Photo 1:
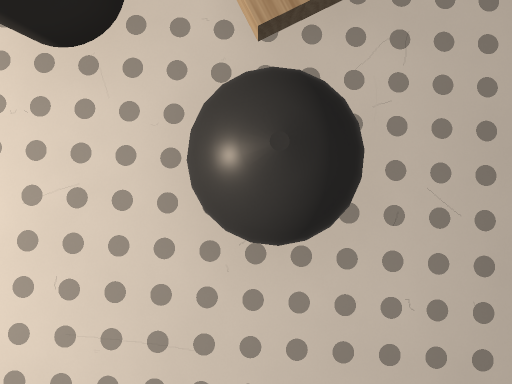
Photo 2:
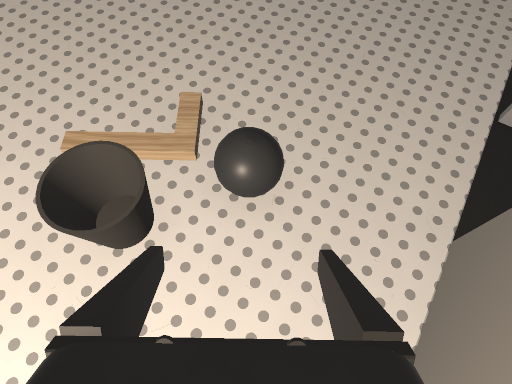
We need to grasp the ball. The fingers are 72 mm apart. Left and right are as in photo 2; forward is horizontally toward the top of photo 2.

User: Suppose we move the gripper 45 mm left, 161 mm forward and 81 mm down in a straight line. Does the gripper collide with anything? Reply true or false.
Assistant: false
